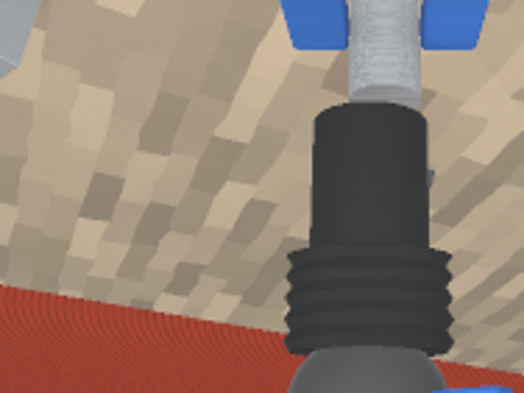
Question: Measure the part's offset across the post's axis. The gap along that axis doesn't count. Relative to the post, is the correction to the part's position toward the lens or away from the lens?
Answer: Away from the lens
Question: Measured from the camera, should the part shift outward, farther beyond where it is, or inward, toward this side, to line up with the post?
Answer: Outward
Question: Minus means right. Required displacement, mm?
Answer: -2.6 mm
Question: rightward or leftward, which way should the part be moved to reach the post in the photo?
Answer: rightward
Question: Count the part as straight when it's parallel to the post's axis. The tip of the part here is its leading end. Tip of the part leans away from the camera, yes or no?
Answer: No
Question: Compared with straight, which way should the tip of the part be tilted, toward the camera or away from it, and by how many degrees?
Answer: Away from the camera, 3.5°
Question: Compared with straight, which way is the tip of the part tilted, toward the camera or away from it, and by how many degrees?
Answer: Toward the camera, 3.5°
